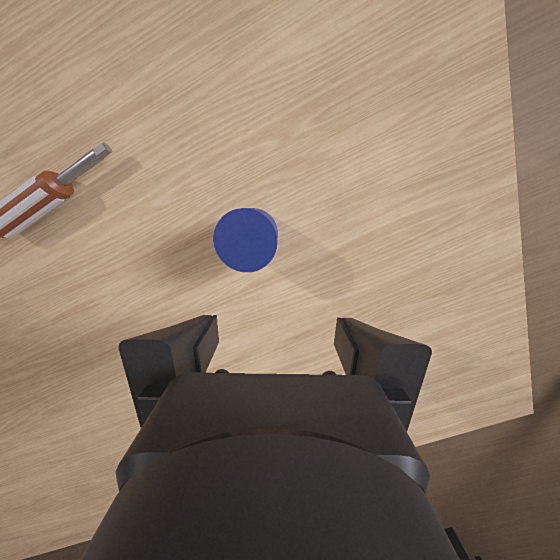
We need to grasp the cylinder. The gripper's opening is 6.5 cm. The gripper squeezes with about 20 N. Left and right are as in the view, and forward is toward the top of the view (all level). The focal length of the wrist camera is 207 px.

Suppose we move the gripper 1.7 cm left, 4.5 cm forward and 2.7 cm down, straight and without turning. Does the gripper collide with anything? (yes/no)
no

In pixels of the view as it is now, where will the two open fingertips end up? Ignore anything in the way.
(195, 240) and (302, 242)

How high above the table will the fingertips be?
7.0 cm
